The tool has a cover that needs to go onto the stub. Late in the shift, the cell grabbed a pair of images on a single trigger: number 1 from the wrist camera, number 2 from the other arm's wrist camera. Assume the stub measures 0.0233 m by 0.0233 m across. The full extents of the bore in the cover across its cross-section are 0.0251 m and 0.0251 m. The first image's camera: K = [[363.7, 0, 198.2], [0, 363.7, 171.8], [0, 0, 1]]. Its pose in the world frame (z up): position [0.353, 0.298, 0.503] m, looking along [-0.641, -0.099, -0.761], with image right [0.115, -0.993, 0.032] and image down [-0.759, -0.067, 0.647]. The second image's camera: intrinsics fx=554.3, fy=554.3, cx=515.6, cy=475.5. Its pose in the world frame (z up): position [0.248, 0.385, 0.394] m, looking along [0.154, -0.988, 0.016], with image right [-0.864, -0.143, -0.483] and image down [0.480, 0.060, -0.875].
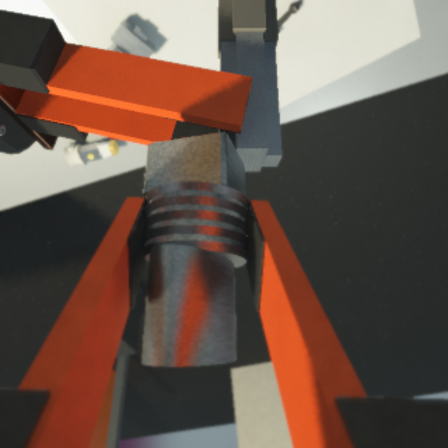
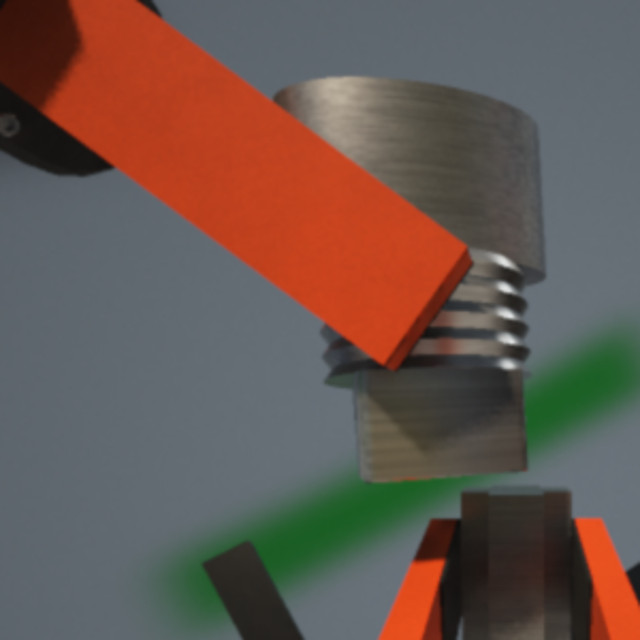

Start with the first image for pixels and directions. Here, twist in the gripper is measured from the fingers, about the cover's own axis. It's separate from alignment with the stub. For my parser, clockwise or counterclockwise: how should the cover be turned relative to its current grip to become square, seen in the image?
clockwise

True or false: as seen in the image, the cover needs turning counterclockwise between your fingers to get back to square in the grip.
False

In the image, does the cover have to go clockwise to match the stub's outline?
Yes.

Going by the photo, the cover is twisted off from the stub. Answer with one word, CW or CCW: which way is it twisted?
CCW

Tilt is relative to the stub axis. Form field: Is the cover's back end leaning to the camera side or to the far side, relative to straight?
The back end leans 3° to the camera side.

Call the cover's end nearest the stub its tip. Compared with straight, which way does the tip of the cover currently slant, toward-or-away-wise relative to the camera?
Away from the camera

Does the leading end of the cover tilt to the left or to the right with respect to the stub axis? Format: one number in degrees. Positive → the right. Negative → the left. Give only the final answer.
-1

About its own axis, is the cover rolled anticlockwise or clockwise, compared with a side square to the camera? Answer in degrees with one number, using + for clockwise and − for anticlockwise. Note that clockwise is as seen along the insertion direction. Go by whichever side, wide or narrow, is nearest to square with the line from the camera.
-20

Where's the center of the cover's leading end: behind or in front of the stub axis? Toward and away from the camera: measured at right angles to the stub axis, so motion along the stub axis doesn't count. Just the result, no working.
In front
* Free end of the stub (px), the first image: (249, 160)
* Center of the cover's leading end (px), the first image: (198, 155)
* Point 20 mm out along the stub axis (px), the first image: (250, 210)
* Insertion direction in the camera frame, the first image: [0.03, -0.94, 0.35]
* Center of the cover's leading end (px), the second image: (437, 474)
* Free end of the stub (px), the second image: (516, 489)
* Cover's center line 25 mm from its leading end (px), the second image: (428, 338)
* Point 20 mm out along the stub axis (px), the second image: (516, 398)
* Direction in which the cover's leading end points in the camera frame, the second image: [0.06, 1.00, 0.05]
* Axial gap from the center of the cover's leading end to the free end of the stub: 4 mm
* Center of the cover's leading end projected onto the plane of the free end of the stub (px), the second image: (437, 498)
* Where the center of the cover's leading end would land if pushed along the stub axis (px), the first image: (198, 144)

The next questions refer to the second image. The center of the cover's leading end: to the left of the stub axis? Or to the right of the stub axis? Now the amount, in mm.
16 mm left

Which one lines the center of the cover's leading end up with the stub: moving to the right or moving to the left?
Right
